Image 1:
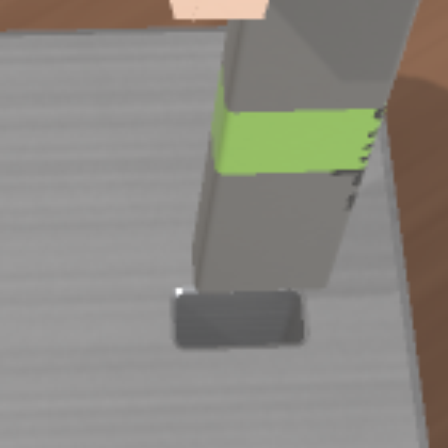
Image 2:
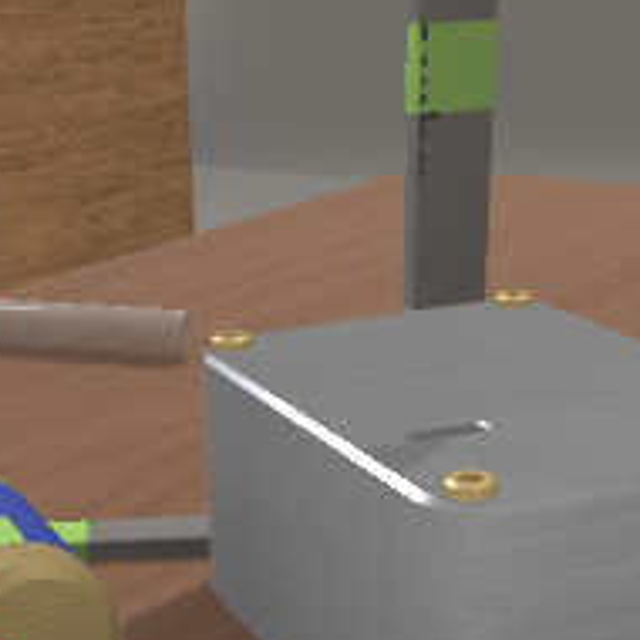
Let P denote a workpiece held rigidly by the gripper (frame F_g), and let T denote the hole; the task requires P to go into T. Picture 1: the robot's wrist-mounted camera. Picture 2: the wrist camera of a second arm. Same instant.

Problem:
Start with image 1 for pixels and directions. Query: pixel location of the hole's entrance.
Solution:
(239, 316)
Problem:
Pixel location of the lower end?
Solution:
(260, 264)
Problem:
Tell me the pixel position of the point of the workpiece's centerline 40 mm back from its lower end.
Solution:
(317, 24)
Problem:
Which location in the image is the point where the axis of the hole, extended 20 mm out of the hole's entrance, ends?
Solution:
(262, 226)
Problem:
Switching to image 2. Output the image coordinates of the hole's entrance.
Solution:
(447, 430)
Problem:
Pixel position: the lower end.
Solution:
(444, 302)
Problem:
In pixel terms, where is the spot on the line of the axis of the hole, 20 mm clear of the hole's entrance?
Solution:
(451, 271)
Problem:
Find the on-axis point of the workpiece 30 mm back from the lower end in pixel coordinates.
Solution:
(451, 41)
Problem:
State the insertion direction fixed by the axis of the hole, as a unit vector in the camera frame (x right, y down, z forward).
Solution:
[0.04, 0.91, 0.42]
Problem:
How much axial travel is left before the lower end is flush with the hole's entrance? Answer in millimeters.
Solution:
16 mm
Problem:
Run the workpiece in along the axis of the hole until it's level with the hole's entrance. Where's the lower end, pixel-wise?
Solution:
(441, 427)
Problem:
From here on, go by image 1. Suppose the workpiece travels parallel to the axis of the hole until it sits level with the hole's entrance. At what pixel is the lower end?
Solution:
(242, 334)
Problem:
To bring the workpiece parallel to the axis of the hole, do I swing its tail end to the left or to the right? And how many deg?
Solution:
0 degrees
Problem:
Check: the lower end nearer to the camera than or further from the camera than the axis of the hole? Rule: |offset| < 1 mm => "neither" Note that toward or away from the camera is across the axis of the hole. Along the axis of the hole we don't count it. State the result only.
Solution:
nearer
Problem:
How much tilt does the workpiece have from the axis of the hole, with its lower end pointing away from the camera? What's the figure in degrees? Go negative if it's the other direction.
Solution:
0
